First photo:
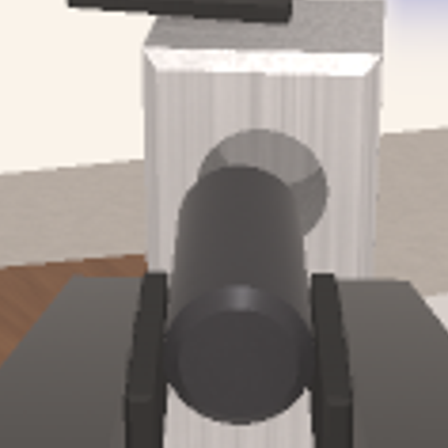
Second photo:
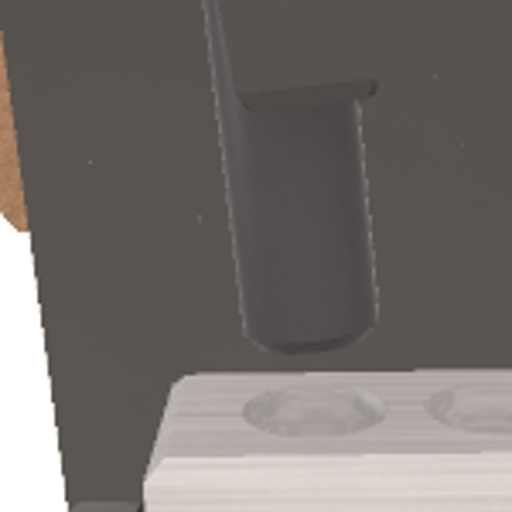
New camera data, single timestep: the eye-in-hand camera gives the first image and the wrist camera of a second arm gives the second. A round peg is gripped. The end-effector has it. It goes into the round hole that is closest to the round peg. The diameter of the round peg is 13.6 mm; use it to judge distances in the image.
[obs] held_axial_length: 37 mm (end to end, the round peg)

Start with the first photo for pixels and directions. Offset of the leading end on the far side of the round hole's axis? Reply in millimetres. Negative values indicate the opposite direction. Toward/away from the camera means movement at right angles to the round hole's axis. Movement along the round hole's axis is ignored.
0.3
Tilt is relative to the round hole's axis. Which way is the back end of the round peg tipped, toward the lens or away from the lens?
Toward the lens
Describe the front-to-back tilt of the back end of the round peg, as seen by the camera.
Leaning toward the camera
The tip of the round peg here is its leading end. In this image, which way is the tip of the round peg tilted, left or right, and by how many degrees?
Left, 4 degrees
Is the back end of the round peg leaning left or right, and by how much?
Right, 4°
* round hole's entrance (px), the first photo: x=261, y=190
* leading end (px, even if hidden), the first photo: x=239, y=219
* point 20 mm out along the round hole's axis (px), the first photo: x=245, y=269
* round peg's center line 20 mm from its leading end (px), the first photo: x=239, y=290
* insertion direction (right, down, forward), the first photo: [0.17, -0.40, 0.90]
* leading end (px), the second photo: x=313, y=340
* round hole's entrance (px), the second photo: x=315, y=409
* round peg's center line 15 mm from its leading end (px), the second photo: x=296, y=190
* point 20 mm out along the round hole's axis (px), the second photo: x=311, y=219
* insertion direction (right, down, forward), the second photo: [0.02, 0.93, 0.37]
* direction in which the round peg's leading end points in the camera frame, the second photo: [0.11, 0.96, 0.27]
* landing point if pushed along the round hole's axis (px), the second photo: x=314, y=415
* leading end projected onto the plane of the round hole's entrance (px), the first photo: x=246, y=189
